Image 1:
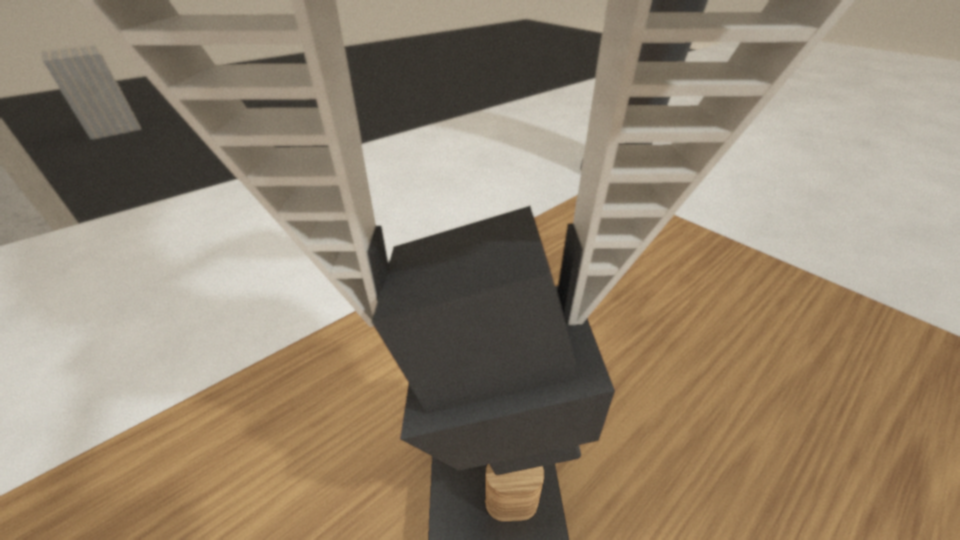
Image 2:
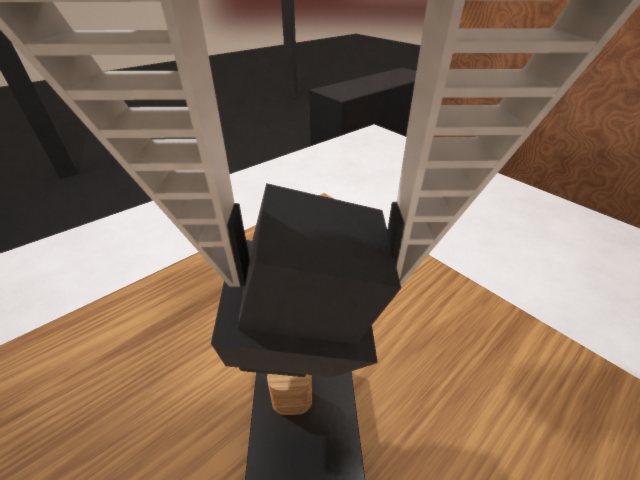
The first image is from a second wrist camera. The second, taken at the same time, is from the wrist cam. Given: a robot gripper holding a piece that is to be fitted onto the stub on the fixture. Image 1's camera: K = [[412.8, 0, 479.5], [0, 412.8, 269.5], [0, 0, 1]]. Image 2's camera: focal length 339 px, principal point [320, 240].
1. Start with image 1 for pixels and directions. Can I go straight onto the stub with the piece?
No. Swing the piece's top 18 degrees right, pivoting on its leading end. Move the piece 5.0 mm left and 2.1 mm toward the camera. Then slide it straight on.
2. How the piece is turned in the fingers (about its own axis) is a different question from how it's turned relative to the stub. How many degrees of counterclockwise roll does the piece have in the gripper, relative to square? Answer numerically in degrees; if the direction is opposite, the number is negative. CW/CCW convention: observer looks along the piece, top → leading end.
1
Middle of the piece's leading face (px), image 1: [533, 437]
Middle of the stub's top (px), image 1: [515, 472]
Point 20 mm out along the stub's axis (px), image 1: [517, 447]
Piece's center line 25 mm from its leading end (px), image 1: [515, 394]
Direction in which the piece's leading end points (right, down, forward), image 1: [0.30, 0.79, 0.53]
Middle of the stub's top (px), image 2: [289, 375]
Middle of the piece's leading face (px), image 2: [274, 350]
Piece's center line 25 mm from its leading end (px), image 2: [287, 323]
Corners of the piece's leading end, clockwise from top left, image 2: [245, 323], [306, 331], [306, 377], [238, 371]
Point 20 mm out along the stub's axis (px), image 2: [286, 354]
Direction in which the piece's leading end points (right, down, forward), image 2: [-0.30, 0.67, 0.67]
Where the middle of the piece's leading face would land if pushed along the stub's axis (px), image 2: [278, 377]
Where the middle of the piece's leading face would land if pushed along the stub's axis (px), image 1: [527, 469]
